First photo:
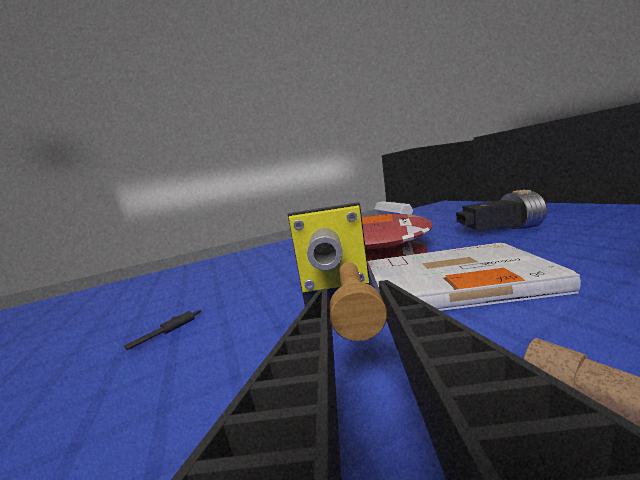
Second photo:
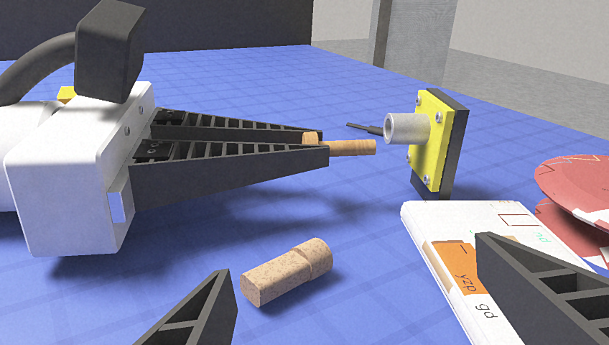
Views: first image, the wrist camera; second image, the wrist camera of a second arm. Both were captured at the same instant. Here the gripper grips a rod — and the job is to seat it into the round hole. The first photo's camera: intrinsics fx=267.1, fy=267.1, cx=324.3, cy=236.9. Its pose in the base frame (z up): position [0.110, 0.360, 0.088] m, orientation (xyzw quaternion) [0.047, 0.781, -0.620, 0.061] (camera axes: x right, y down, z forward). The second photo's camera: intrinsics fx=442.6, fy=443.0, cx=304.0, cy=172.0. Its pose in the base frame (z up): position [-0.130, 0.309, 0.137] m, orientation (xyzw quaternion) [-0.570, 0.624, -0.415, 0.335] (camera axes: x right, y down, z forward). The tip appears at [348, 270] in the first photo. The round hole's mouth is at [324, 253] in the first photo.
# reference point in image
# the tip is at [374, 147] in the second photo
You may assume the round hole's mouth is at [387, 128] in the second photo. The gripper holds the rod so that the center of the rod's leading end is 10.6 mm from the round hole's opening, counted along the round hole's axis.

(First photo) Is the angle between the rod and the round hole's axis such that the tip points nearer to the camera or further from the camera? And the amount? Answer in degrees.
3° nearer

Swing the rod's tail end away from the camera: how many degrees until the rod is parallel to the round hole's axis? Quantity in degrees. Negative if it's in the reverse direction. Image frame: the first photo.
-3

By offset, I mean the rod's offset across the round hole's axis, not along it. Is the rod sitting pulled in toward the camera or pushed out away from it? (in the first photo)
Pushed out away from the camera, 7.4 mm.

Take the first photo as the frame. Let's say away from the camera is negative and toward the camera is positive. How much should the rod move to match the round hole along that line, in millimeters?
+7.4 mm
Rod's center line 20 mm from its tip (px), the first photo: [352, 289]
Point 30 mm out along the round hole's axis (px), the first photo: [324, 273]
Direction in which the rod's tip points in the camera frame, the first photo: [0.00, -0.27, 0.96]
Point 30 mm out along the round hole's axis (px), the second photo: [339, 128]
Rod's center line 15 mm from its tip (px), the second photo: [349, 148]
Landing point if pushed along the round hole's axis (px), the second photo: [391, 147]
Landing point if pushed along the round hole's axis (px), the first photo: [347, 264]

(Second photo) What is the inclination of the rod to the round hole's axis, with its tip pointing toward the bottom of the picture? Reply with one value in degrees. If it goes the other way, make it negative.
-2

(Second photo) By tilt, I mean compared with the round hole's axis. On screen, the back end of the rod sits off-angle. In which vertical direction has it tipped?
Down

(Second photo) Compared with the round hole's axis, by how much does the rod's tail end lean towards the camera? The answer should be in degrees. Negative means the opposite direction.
-1
